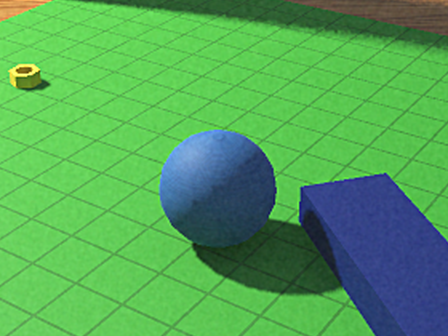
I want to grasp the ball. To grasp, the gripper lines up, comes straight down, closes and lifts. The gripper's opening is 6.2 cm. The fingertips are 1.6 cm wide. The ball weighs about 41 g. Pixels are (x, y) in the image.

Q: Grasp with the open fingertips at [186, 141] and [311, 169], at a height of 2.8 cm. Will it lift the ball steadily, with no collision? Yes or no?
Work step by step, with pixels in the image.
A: Way in: clear.
The fingers overlap it by 1.3 cm from their tips.
They meet a corner or a slope.
That's too steep for friction to hold.
Answer: No
